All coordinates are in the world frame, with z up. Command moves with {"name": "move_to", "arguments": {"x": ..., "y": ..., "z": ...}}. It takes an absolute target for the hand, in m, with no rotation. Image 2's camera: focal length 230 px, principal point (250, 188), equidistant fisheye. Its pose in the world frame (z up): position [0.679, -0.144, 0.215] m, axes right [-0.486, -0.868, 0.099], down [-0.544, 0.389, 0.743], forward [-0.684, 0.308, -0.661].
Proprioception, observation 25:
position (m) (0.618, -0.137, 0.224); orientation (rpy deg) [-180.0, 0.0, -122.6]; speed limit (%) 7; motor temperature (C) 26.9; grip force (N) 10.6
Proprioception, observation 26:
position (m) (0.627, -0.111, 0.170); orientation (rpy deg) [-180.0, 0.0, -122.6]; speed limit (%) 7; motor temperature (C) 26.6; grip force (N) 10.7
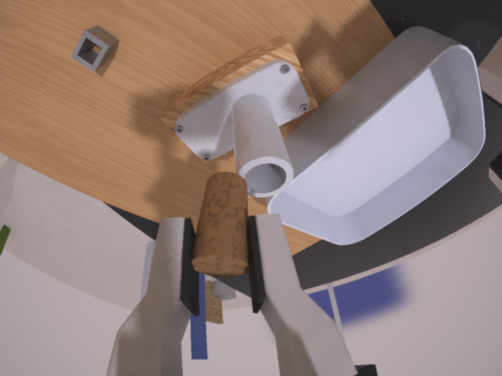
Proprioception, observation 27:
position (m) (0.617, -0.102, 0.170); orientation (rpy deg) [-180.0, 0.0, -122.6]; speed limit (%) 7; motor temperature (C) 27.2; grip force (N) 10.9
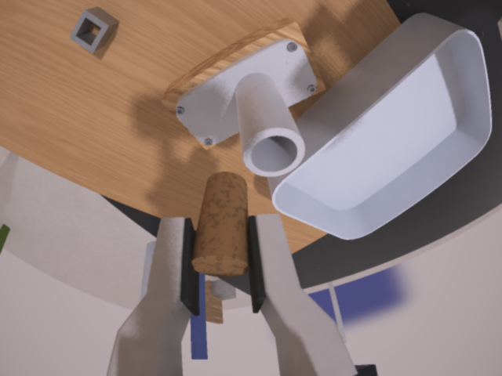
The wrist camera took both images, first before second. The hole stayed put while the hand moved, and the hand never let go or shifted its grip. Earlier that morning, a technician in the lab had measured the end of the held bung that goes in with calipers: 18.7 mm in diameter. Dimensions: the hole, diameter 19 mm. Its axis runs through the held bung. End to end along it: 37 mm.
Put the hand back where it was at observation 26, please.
{"name": "move_to", "arguments": {"x": 0.627, "y": -0.111, "z": 0.170}}
